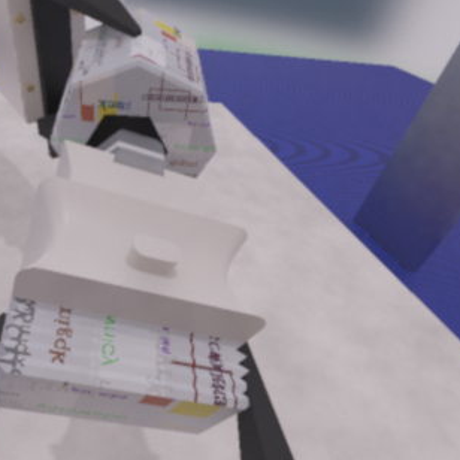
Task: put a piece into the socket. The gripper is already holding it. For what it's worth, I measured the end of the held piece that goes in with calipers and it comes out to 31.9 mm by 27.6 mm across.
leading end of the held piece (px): (128, 158)
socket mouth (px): (125, 149)
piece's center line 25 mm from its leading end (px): (126, 205)
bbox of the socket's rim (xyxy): [85, 114, 166, 180]
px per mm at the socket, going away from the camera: 2.2
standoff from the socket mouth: 9.2 mm
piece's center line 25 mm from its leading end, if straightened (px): (125, 203)
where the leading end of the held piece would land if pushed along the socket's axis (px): (129, 145)

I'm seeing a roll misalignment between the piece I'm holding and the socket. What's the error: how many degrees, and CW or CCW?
16° CW

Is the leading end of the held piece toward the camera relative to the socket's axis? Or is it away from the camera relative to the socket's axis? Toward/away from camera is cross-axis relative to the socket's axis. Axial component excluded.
toward

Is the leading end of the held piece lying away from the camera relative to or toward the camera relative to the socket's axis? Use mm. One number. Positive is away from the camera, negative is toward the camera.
-2.2

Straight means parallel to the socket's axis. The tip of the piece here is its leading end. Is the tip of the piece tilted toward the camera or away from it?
toward

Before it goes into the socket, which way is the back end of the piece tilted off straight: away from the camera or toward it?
The back end is tilted 2° away from the camera.
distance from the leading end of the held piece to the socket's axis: 2.6 mm
